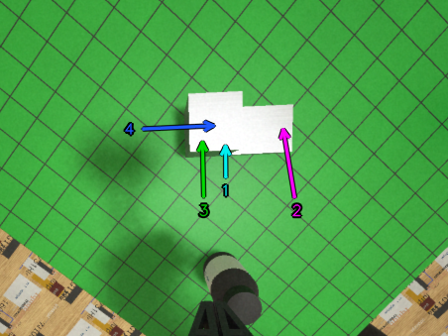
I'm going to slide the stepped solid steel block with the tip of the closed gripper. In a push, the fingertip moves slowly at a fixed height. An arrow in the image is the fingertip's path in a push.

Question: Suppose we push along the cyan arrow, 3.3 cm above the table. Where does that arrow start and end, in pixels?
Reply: From (225, 177) to (225, 146)

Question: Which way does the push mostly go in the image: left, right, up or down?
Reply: up

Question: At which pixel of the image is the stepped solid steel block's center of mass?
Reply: (224, 130)

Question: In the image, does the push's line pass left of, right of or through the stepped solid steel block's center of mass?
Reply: Through it

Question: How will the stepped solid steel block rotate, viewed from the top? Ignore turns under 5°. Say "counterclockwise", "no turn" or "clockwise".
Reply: no turn
